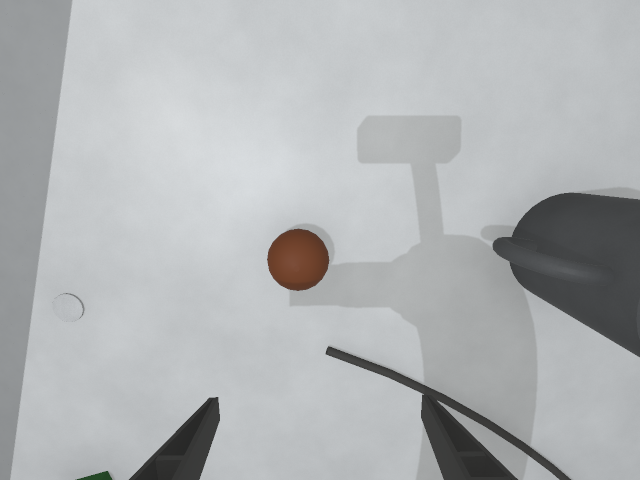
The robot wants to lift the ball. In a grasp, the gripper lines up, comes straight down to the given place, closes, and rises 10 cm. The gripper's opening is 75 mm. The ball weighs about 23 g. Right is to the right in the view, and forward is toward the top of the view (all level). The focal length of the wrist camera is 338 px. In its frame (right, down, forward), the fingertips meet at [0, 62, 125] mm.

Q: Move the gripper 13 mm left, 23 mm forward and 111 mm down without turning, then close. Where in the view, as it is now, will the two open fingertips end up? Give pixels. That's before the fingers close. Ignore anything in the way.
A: [244, 263] and [355, 262]

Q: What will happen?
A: It's held firmly, and lifts cleanly.
